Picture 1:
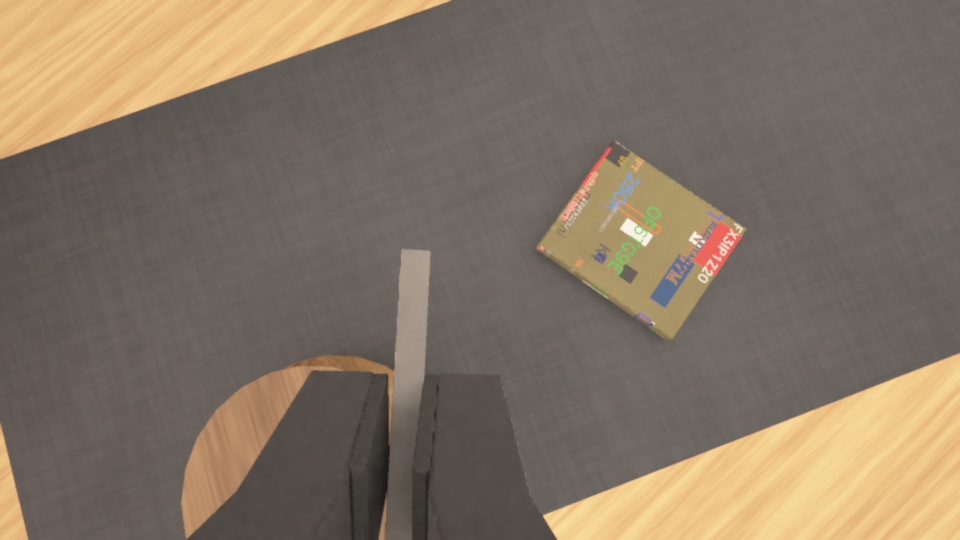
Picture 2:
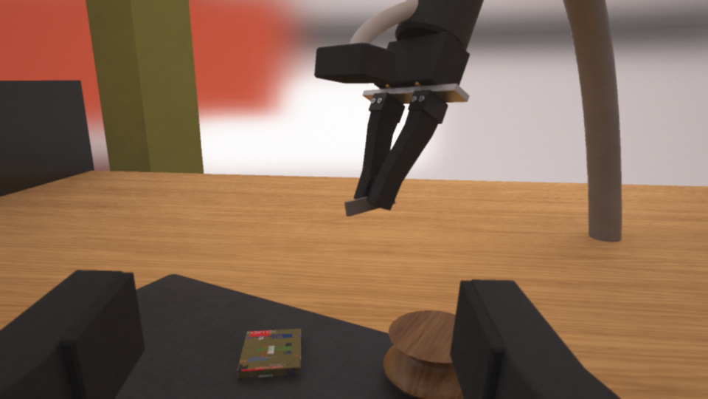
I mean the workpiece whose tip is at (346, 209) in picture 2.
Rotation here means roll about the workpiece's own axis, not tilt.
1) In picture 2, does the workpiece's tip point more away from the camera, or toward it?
Toward

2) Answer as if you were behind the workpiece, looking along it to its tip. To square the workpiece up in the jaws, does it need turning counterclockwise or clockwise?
Counterclockwise
